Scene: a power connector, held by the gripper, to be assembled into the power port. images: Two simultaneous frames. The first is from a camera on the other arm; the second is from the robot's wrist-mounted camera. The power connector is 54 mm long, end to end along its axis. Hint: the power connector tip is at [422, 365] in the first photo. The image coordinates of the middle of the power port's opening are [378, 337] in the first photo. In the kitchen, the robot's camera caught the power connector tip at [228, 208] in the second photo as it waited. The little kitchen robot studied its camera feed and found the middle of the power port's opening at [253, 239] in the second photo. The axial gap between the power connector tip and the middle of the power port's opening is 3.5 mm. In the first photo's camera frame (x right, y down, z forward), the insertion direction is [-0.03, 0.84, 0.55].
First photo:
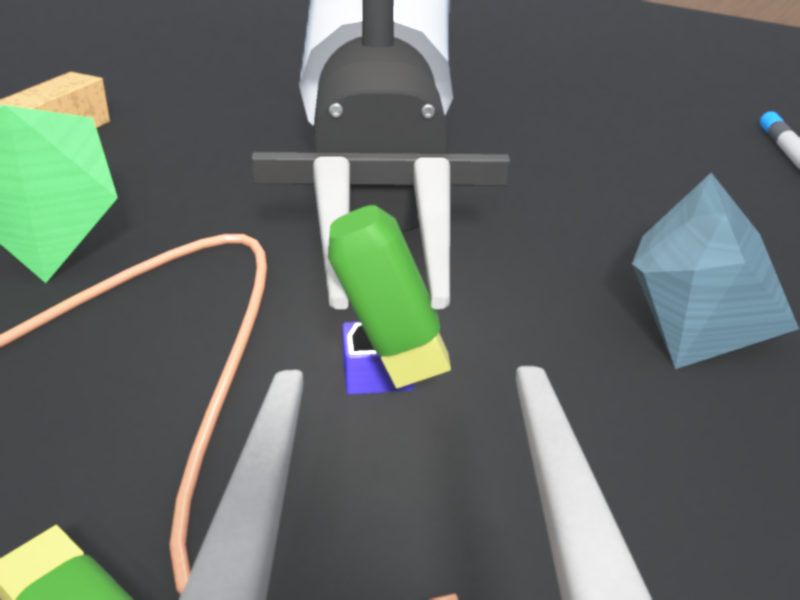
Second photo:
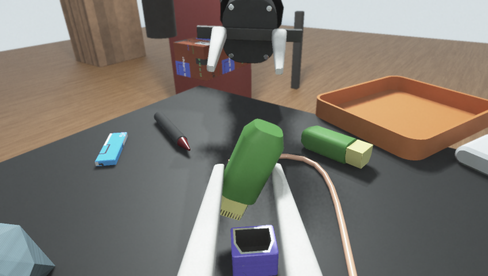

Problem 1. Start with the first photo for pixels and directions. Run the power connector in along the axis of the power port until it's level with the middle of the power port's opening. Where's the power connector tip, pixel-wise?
[421, 374]
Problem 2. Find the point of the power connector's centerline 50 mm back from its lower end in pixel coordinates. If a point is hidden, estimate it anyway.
[359, 232]
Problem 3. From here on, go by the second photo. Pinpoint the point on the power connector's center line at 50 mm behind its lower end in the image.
[265, 134]
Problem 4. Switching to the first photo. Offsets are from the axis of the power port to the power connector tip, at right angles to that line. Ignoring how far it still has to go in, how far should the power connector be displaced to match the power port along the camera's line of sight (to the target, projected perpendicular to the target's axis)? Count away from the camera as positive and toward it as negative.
+18.7 mm
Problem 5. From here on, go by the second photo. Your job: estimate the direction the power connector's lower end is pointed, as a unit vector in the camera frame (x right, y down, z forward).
[-0.37, 0.81, 0.45]
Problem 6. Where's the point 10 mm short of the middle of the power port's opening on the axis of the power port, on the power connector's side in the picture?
[253, 224]
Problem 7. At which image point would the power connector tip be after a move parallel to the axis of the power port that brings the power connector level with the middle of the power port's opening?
[229, 213]
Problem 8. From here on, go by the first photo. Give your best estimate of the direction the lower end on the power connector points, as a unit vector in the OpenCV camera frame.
[0.36, 0.78, 0.52]
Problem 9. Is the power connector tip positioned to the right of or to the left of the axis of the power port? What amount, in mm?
right, 14.3 mm
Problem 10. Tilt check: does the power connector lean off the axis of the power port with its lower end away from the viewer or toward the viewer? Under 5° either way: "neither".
neither
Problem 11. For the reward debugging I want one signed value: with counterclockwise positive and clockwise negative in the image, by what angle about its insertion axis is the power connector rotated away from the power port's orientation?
-4°
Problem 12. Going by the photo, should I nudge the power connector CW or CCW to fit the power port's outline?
Nudge it 4° CCW.
